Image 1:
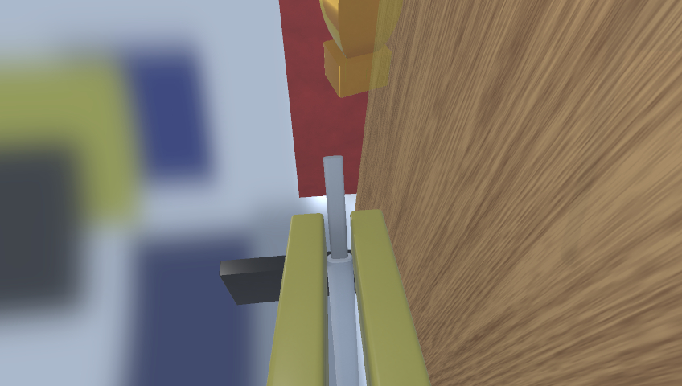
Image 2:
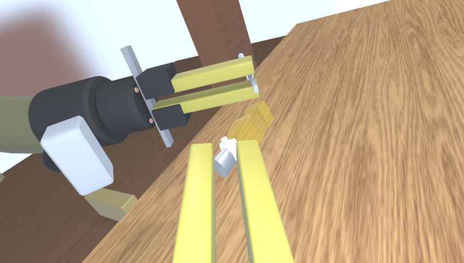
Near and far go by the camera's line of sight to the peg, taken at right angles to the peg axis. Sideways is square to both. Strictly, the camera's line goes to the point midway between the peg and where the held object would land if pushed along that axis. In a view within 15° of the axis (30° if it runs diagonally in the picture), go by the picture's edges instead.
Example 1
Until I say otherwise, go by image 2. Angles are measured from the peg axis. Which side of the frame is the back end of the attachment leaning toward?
Left
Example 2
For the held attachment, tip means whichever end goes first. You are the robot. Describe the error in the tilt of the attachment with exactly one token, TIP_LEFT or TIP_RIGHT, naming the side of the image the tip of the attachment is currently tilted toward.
TIP_RIGHT
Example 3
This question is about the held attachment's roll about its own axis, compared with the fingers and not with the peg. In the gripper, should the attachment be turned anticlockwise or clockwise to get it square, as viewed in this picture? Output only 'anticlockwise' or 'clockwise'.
clockwise
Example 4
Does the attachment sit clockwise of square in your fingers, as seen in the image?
No
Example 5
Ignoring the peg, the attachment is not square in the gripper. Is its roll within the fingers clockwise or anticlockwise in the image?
Anticlockwise
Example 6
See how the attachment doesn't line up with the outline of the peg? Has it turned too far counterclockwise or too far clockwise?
counterclockwise
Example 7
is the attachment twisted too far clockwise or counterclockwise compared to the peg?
counterclockwise
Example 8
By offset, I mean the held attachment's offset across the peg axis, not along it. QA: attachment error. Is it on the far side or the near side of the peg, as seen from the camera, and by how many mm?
Far side, 8.8 mm
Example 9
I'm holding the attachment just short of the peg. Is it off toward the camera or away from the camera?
It's off away from the camera.
